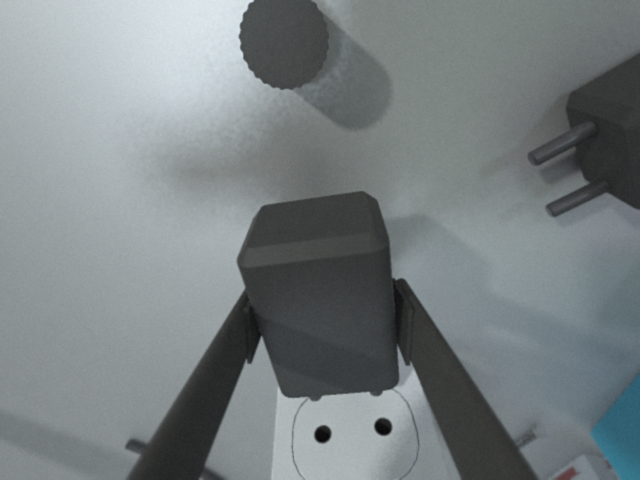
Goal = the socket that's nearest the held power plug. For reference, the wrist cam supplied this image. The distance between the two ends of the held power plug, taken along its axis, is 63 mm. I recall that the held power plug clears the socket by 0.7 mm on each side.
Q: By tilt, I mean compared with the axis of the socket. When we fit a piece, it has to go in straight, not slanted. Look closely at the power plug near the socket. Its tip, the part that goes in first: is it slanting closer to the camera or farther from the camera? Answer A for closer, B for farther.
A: A
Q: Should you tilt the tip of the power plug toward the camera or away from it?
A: away
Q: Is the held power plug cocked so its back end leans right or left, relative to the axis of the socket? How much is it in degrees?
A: right, 1.4°
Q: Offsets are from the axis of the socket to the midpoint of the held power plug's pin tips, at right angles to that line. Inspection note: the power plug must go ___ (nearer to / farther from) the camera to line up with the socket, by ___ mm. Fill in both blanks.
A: Nearer to, 6 mm
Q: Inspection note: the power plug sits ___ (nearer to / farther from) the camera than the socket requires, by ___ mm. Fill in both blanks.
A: Farther from, 6 mm
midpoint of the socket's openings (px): (352, 430)
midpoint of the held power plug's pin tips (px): (345, 393)
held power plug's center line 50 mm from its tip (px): (319, 263)
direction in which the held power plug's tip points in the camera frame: [0.17, 0.86, 0.49]
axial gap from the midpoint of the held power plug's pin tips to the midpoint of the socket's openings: 1.0 cm
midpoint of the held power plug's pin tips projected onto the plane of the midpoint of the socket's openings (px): (349, 410)
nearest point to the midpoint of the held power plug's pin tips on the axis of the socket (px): (348, 413)
